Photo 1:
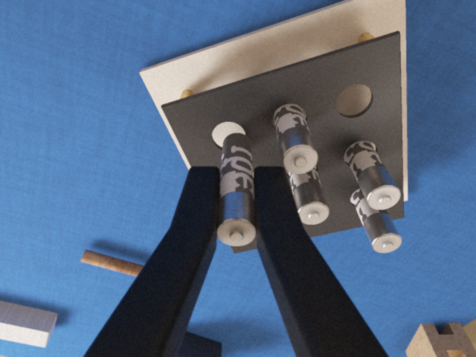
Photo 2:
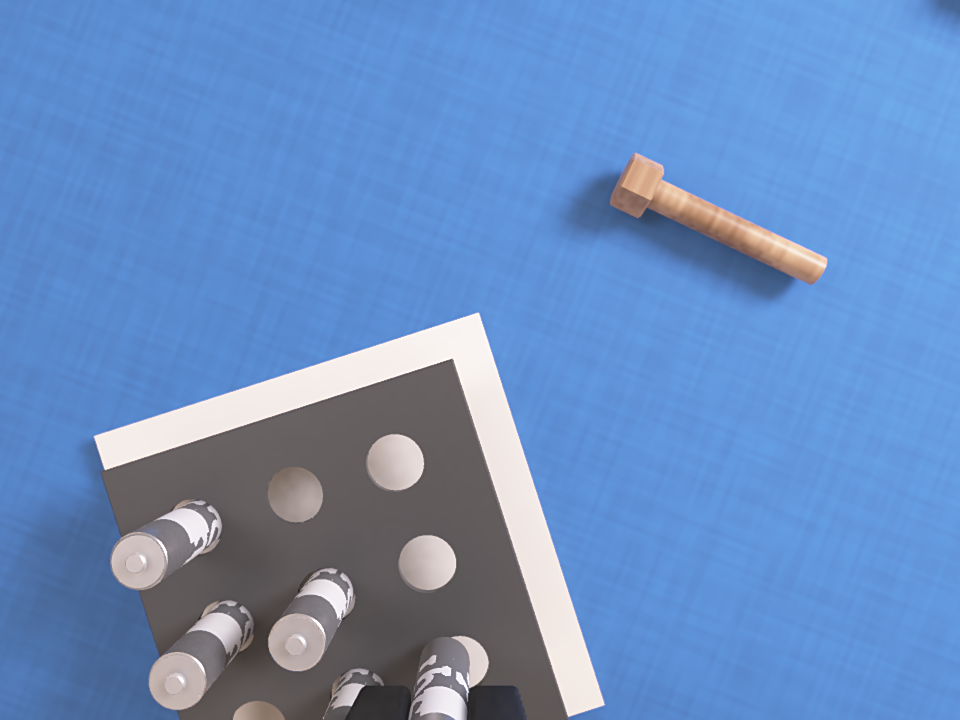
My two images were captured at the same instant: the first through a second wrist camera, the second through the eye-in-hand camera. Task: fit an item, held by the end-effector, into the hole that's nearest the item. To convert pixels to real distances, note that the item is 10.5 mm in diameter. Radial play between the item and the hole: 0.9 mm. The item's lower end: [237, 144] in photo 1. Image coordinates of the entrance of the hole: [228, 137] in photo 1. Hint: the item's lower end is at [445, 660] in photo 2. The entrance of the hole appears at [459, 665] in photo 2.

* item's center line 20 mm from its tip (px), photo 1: [236, 177]
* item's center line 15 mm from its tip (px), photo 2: [441, 693]
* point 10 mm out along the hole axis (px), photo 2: [458, 686]
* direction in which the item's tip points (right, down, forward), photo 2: [0.00, 0.00, 1.00]
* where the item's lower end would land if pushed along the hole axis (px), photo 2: [445, 656]
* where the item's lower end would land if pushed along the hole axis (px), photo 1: [237, 141]
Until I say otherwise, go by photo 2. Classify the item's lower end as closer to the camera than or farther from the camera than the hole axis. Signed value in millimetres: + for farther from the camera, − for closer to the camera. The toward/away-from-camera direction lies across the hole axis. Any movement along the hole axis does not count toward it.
-2
